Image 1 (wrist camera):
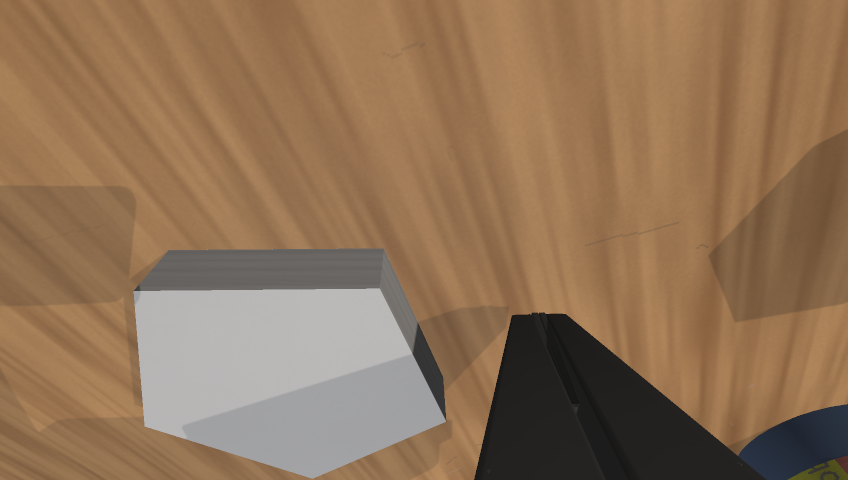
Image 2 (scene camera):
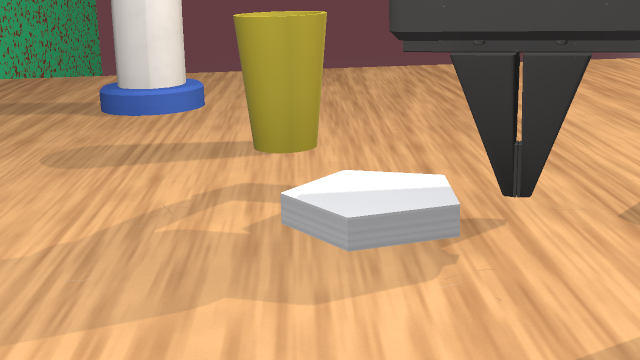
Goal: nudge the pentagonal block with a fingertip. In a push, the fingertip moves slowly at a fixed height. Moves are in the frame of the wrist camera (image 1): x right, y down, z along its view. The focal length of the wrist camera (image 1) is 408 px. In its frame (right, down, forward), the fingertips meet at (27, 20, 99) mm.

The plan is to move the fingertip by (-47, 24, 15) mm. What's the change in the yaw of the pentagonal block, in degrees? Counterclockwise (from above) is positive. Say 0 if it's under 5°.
-21

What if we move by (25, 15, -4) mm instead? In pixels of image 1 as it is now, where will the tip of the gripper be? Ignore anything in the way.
(648, 389)

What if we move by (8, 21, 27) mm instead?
(536, 374)

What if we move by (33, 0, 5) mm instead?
(661, 319)

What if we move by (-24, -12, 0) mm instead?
(436, 272)
